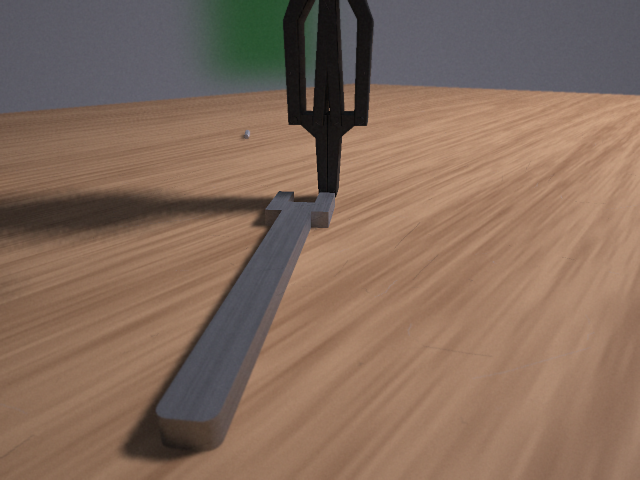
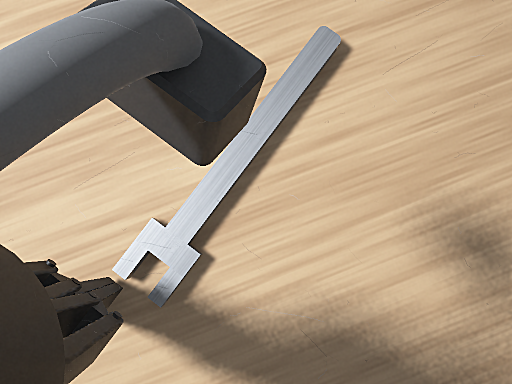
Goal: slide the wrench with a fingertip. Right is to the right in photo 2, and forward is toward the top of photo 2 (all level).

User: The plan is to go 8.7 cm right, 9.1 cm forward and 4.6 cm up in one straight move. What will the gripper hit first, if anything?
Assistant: The wrench
